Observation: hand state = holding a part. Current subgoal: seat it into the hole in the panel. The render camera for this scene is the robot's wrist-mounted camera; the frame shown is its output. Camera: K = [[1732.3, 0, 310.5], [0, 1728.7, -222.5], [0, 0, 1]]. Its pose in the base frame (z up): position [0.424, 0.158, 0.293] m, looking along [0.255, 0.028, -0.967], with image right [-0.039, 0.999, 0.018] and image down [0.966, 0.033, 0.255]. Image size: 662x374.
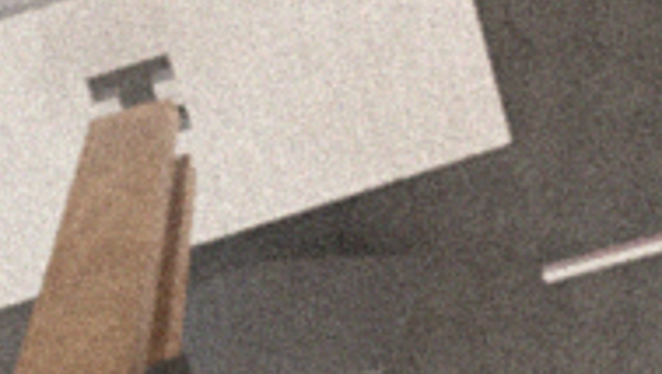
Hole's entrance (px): (139,103)
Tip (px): (143,147)
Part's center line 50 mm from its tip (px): (106,338)
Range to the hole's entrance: 22.6 cm
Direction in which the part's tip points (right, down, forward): [-0.03, -0.14, 0.99]
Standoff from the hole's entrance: 12.7 mm
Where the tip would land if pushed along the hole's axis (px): (139,105)
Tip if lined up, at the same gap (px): (142,146)
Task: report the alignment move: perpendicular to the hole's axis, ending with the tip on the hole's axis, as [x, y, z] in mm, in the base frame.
[-0.2, -0.1, 0.0]
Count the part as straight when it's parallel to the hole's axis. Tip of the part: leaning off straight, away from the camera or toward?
Away
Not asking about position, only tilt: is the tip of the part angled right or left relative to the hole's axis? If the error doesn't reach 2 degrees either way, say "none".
Right
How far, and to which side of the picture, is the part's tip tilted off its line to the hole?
6° to the right
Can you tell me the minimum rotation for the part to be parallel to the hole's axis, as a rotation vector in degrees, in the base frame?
[-6, 5, -1]
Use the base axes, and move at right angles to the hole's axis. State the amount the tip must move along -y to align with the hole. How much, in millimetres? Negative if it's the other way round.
0.1
